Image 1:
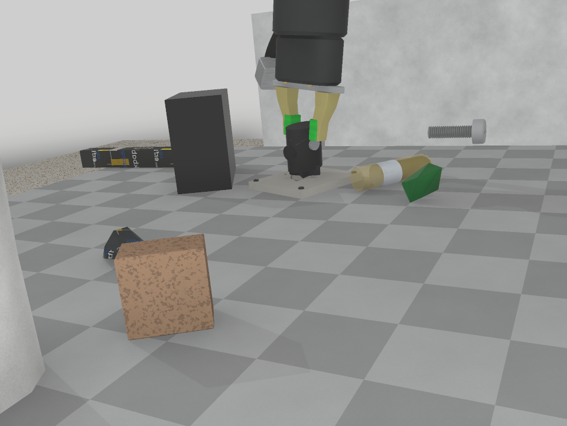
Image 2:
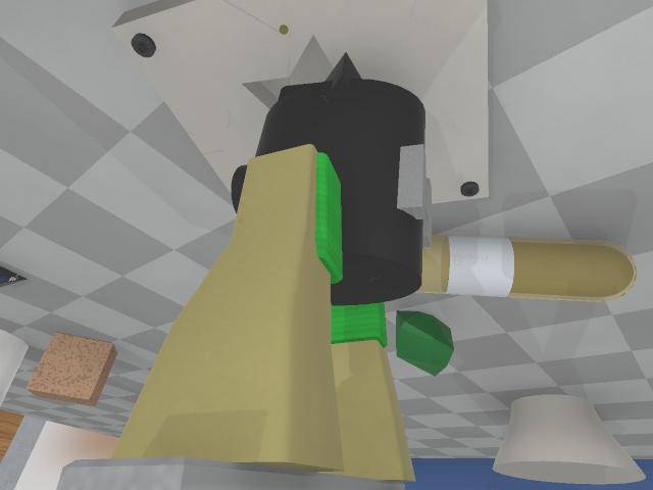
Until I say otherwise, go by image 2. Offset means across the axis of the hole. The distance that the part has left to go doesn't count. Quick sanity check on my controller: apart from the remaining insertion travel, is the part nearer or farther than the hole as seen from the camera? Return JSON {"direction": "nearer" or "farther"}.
{"direction": "nearer"}
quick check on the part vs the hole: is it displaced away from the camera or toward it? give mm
toward the camera, 3.9 mm
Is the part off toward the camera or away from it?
toward
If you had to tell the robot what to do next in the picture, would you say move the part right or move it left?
I'd say move it left.
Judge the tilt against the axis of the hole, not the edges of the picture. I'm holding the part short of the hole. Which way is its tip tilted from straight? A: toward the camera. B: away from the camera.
A
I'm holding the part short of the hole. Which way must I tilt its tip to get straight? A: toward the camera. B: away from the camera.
B
